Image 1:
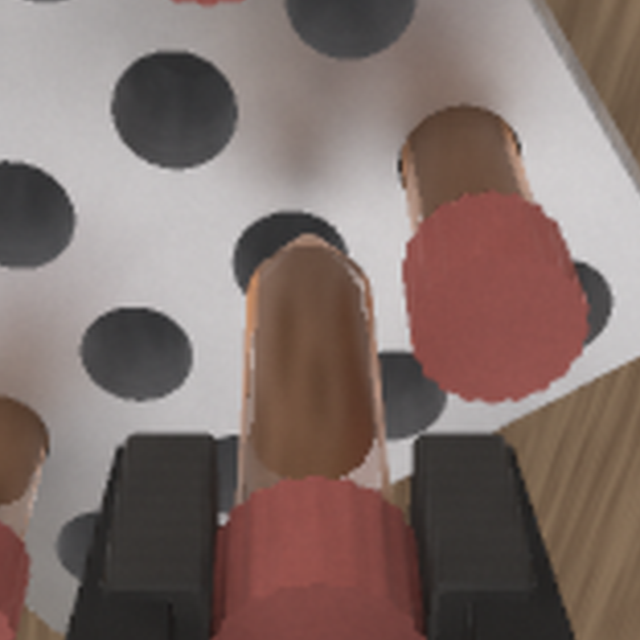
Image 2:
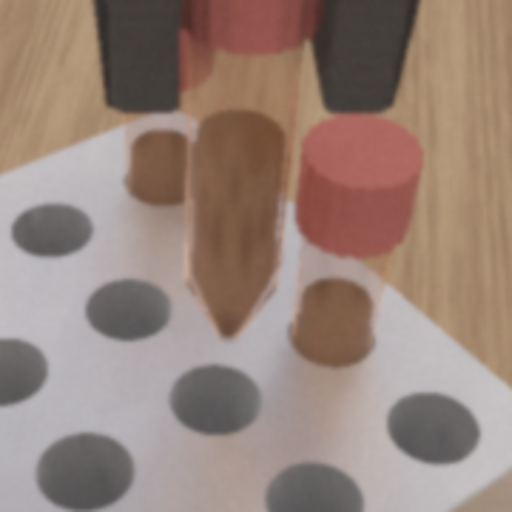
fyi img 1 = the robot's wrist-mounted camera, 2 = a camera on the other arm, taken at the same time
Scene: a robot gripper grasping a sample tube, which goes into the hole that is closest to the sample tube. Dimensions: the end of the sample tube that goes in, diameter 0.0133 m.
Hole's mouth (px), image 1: (291, 263)
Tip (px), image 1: (308, 246)
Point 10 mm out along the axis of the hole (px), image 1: (291, 306)
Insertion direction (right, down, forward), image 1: [0.00, -0.58, 0.81]
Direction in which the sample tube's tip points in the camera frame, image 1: [0.00, -0.58, 0.81]
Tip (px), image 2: (228, 334)
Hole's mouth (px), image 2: (215, 399)
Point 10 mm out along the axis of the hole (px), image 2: (218, 354)
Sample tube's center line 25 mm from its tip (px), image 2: (236, 204)
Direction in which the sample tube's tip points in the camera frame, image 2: [-0.05, 0.63, 0.77]
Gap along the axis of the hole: 7.5 mm
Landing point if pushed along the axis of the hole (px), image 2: (226, 367)
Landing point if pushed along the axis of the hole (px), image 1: (307, 216)
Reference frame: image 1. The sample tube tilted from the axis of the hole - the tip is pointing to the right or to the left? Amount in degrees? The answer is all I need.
0 degrees
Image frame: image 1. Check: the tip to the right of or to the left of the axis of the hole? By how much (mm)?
2.0 mm right
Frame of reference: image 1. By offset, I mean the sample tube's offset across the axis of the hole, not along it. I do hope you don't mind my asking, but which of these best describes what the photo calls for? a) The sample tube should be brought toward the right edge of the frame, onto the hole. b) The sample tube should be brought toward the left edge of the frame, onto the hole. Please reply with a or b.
b
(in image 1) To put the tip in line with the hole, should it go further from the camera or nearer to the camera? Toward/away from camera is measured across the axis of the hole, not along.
Further
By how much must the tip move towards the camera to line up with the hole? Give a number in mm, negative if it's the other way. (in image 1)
-6.3
